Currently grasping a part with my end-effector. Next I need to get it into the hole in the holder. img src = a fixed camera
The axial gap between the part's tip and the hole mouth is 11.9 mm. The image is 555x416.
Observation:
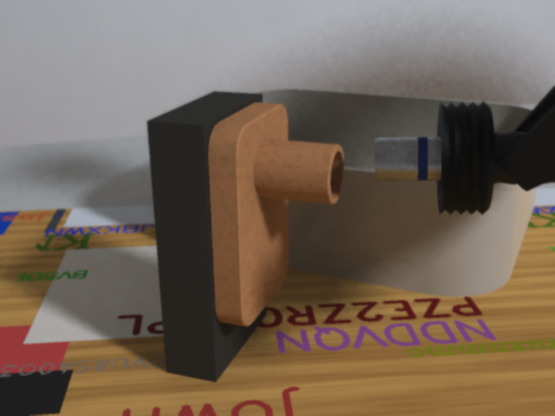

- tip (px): (375, 159)
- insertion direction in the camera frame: [-0.94, -0.10, 0.32]
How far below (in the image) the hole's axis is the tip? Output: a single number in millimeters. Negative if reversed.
-6
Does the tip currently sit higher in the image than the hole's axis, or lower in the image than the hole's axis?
higher
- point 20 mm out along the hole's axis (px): (399, 180)
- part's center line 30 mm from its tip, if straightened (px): (475, 167)
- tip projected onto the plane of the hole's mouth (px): (338, 156)
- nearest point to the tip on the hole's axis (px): (373, 178)
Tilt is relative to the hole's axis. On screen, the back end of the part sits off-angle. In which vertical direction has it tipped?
Up
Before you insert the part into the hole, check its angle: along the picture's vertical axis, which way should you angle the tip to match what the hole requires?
Up
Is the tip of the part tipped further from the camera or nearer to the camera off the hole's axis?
nearer
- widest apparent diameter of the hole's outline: 48 px
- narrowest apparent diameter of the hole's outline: 12 px
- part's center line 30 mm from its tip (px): (475, 158)
